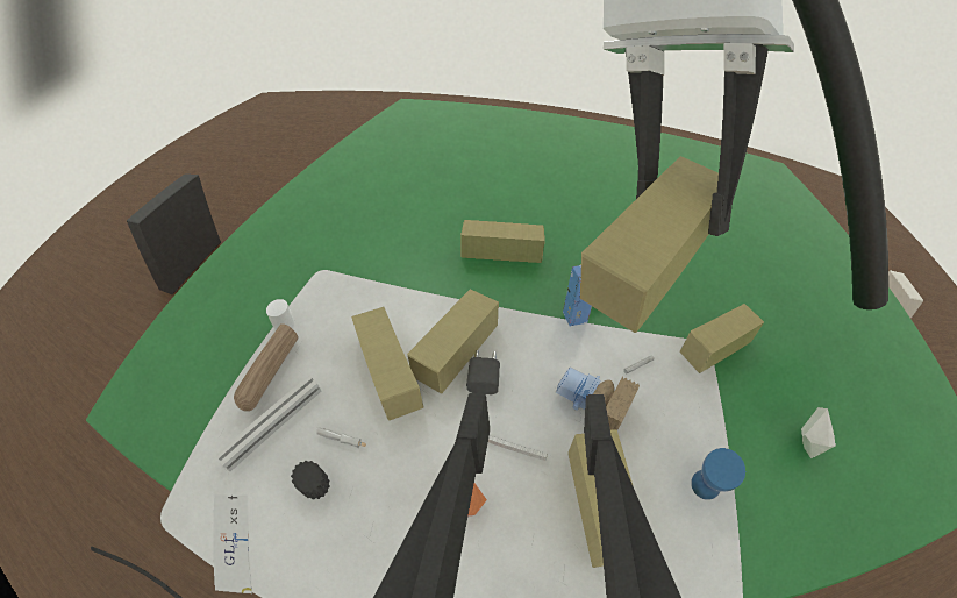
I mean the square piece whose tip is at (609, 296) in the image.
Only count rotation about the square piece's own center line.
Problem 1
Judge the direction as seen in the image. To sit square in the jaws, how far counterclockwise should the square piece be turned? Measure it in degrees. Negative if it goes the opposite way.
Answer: 18
